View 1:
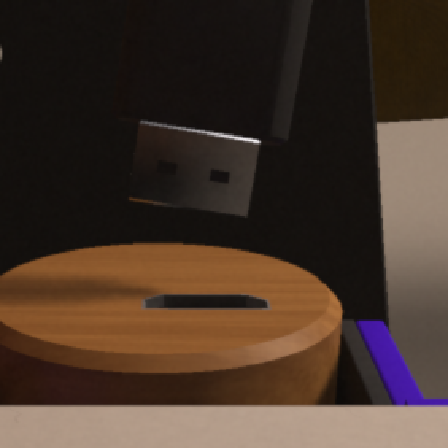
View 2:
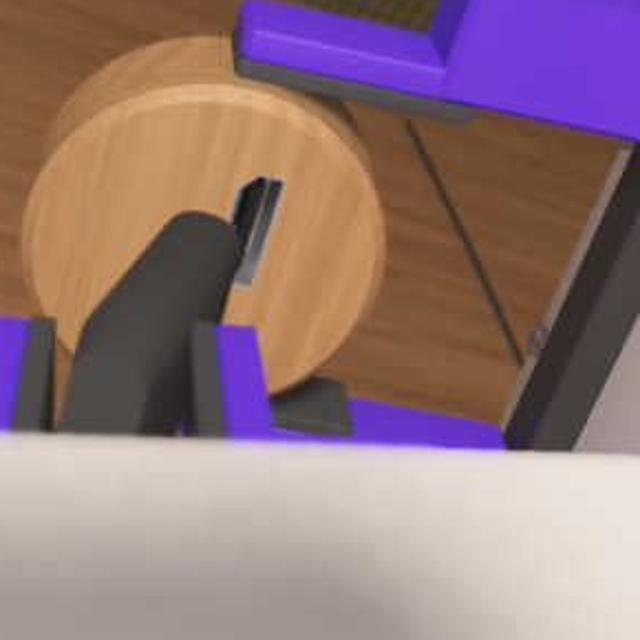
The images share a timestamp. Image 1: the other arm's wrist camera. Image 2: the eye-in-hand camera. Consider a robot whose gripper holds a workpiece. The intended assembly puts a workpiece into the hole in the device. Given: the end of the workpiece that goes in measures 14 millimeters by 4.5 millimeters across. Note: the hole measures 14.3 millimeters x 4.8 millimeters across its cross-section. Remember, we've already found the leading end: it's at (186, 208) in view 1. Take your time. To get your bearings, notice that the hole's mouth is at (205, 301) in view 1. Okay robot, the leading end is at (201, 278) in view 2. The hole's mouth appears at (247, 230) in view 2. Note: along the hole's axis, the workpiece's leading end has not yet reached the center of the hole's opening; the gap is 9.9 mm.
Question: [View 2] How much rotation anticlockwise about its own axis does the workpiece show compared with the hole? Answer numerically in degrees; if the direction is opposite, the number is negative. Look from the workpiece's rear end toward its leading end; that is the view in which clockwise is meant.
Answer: 1.5

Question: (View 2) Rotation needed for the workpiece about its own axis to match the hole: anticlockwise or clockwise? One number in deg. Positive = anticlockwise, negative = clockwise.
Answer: -1.5

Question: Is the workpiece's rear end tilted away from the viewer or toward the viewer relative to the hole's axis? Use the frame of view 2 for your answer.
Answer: Toward

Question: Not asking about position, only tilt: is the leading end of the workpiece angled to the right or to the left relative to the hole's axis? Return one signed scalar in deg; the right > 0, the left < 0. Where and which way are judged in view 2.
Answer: 10.0

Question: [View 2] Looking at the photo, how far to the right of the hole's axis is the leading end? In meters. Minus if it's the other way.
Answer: -0.005

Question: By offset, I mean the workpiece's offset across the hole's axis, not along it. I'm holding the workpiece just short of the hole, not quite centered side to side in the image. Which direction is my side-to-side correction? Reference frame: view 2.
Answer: Rightward.

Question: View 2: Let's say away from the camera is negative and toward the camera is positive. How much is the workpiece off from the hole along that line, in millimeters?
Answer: -1 mm
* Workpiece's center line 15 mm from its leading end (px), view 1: (207, 79)
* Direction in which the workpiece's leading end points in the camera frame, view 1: [-0.16, 0.97, 0.17]
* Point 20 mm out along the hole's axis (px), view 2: (251, 315)
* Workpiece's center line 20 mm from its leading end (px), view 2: (165, 333)
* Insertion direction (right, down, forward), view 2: [0.06, -0.56, 0.83]
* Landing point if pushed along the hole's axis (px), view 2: (202, 238)
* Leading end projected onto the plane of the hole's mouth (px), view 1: (185, 288)
